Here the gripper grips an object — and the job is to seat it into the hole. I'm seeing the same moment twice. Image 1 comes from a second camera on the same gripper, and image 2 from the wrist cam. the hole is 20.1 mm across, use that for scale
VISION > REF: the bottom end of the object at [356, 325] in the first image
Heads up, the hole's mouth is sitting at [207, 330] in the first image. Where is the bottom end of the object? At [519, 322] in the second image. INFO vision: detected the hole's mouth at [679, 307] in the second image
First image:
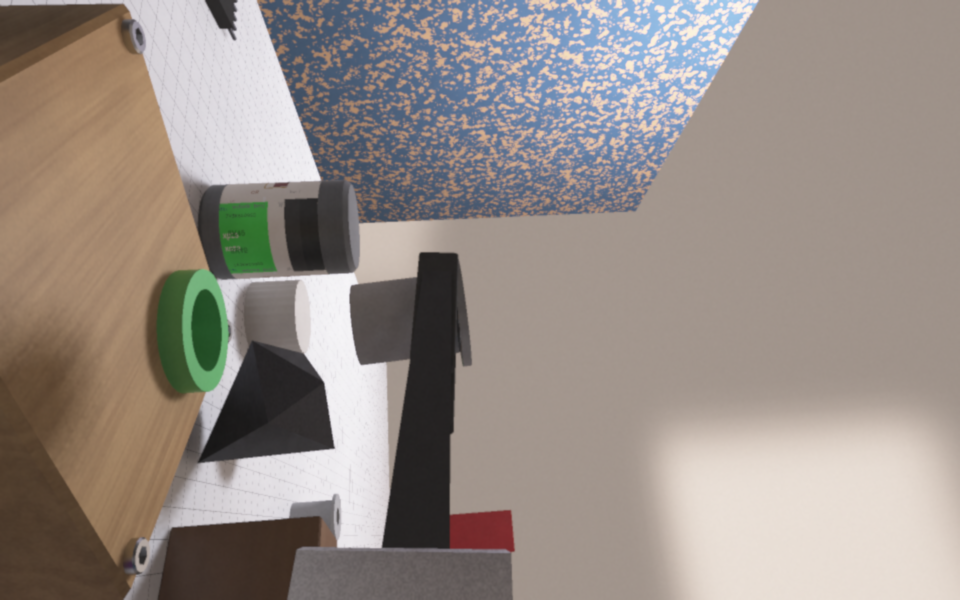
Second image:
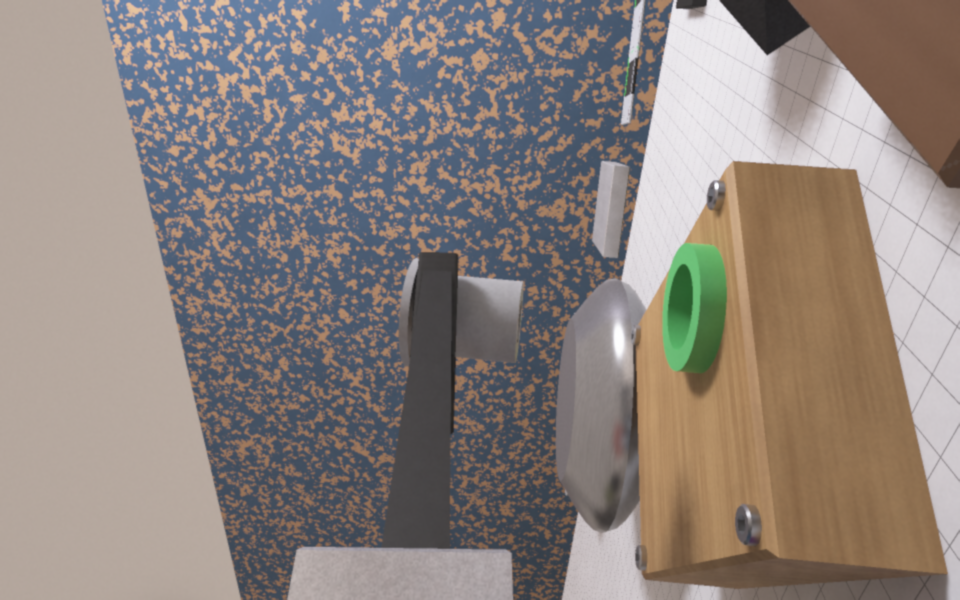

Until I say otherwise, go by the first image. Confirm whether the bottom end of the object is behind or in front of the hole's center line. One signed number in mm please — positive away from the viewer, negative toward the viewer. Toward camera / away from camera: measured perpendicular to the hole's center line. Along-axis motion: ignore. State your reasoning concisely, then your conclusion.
The first image: leading end at [356, 325], hole at [207, 330]
The second image: leading end at [519, 322], hole at [679, 307]
Let g be the gap along the axis, d the offset away from the first image's camera, and s the offset downward in the first image
s ≈ 0.7 mm
In the first image it looks 32.3 mm out along the axis: 0.94 g + 0.34 d = 32.3
In the second image it looks 6.6 mm across the axis (down is positive): -0.98 d + 0.18 s = 6.6
Solving: g = 36.8 mm, d = -6.6 mm
Final answer: -6.6
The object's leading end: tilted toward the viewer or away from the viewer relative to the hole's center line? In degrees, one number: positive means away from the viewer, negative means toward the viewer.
0
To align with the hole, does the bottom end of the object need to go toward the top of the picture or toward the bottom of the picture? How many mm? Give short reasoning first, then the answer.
Leading end at [356, 325], hole at [207, 330]
Gap along the axis ≈ 36.7 mm
Pushed straight in, it lands at [197, 333]
Its miss has a component of 3.2 px toward the bottom of the picture
Scale that way ≈ 4.21 px/mm
Offset = 3.2 / 4.21 = 0.8 mm
Final answer: up, 0.8 mm
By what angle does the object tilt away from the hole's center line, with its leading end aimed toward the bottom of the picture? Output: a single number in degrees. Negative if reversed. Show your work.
Leading end at [356, 325]
20 mm back along its center line: [440, 314]
If it were straight, that would be at [441, 320]
The difference has a component of 5.9 px toward the top of the picture
At about 4.18 px/mm, that's 5.9 / 4.18 = 1.4 mm
Its tail end leans asin(1.4 / 20) = 4° that way, so its leading end points toward the bottom of the picture
Final answer: 4
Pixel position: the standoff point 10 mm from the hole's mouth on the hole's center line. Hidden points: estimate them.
[249, 327]
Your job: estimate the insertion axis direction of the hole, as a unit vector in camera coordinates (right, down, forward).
[-1.00, 0.05, -0.07]
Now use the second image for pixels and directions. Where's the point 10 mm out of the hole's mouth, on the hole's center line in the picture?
[636, 303]
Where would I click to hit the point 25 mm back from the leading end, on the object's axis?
[415, 312]
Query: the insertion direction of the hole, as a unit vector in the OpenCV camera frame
[1.00, 0.08, -0.04]
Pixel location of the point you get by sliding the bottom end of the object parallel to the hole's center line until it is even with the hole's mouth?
[676, 335]
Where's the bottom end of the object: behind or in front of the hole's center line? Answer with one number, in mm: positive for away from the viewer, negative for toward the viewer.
0.6
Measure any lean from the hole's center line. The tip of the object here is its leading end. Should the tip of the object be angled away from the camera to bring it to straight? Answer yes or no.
yes
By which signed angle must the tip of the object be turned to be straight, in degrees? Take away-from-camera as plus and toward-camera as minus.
+4°
